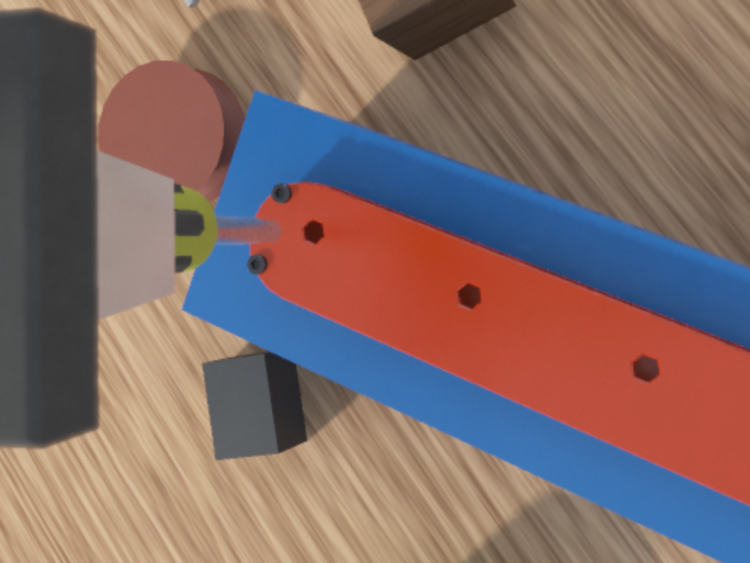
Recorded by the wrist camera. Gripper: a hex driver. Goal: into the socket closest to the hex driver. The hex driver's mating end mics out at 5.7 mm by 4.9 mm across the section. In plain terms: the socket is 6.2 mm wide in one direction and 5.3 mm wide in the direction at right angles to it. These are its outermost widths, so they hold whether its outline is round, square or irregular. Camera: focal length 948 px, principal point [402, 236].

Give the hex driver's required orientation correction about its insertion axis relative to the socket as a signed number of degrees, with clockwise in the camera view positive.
21°
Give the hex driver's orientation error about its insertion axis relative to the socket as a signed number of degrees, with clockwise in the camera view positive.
-21°
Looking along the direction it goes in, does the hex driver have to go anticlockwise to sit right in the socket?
No
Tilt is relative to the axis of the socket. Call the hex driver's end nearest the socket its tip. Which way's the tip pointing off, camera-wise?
Away from the camera.
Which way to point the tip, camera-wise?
Toward the camera.
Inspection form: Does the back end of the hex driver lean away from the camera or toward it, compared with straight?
The back end leans 6° toward the camera.
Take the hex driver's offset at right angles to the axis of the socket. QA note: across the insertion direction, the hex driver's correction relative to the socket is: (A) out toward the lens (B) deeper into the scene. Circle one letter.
A
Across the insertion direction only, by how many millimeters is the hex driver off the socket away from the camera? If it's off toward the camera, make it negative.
+3 mm
